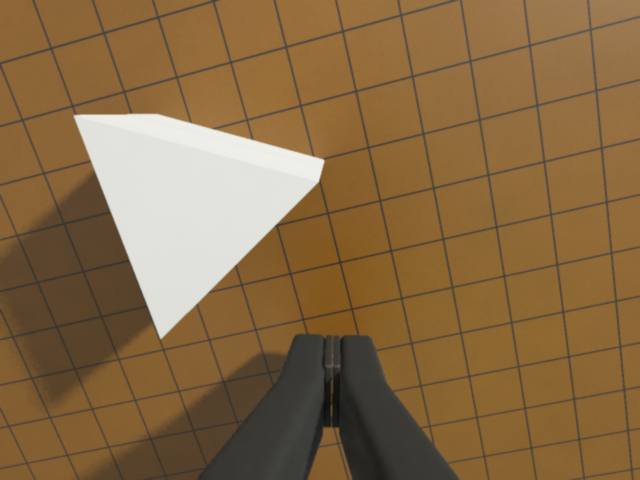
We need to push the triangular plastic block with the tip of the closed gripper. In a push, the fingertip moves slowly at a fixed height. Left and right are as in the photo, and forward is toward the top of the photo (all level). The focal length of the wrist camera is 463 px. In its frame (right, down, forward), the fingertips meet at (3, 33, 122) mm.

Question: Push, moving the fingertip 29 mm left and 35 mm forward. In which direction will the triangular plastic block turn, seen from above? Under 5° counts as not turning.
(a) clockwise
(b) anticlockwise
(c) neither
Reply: a

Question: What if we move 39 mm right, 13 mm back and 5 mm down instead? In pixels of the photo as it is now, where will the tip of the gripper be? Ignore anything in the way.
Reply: (473, 397)

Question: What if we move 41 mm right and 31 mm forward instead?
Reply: (504, 251)

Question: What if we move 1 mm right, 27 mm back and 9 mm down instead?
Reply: (334, 427)

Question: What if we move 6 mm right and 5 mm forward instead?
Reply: (355, 348)

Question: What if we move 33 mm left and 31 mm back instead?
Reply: (215, 459)
